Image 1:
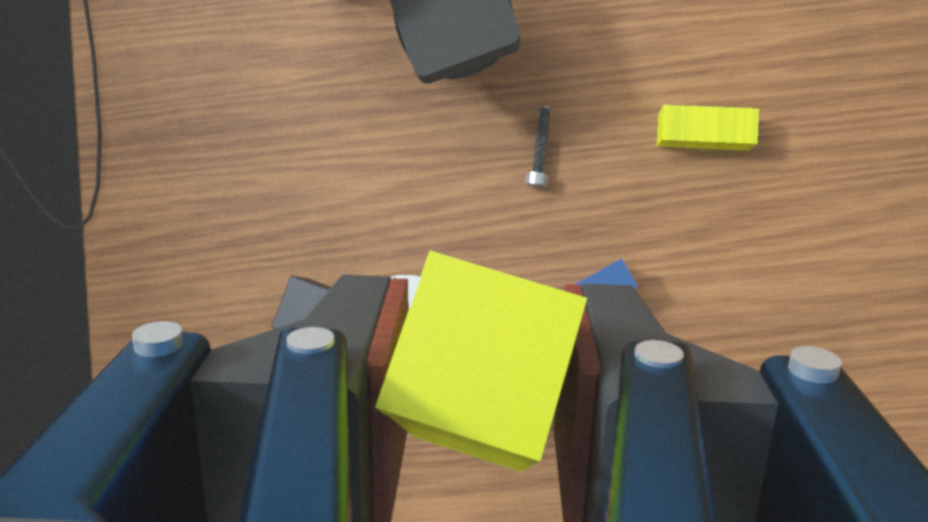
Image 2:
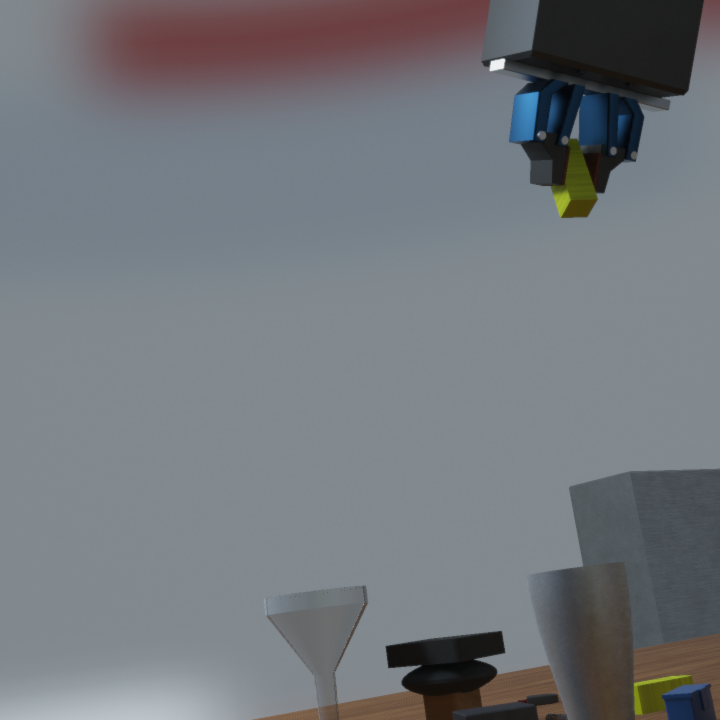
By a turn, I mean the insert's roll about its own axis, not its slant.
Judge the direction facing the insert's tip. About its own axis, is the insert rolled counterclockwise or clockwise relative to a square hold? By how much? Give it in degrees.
Counterclockwise, 15.4 degrees
